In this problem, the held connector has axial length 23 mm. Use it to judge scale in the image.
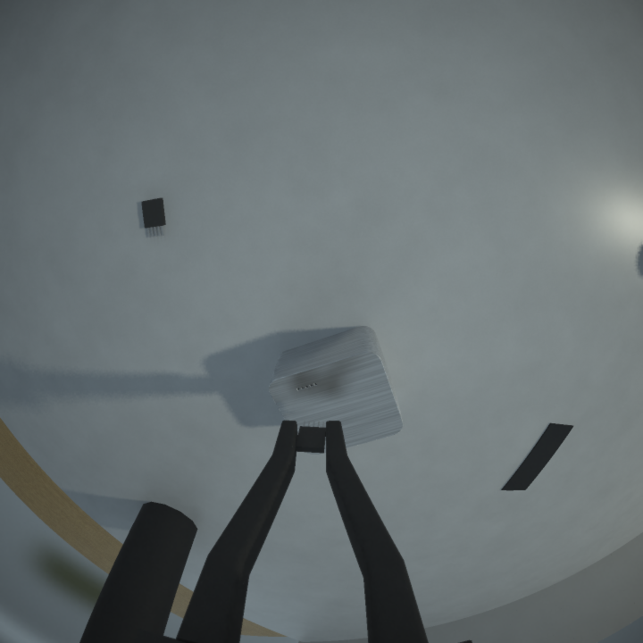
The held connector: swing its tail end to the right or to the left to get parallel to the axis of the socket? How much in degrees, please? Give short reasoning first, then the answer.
Leading end at (314, 422)
20 mm back along its center line: (310, 446)
If it were straight, that would be at (311, 448)
The difference has a component of 1.3 px to the left
At about 2.05 px/mm, that's 1.3 / 2.05 = 0.6 mm
Its tail end leans asin(0.6 / 20) = 2° that way, so its leading end points to the right
=> right, 2 degrees
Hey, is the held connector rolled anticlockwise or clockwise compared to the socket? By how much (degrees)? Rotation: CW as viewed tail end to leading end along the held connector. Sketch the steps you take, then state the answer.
Across its leading end, its midline runs from (304, 421) to (324, 422)
Matched to the socket, that would run from (304, 424) to (323, 419)
So it's rolled about 21° clockwise
=> clockwise, 21 degrees
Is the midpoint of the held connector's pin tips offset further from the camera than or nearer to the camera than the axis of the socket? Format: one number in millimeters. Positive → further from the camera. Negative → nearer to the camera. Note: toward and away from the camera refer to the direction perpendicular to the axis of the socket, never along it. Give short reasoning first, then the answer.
Leading end at (314, 422), socket at (306, 386)
Gap along the axis ≈ 10.8 mm
Pushed straight in, it lands at (315, 409)
Its miss has a component of 21.4 px further from the camera
Scale that way ≈ 1.43 px/mm
Offset = 21.4 / 1.43 = 15.0 mm
=> 15.0
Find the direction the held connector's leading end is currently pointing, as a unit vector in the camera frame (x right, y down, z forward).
[0.07, -0.33, 0.94]
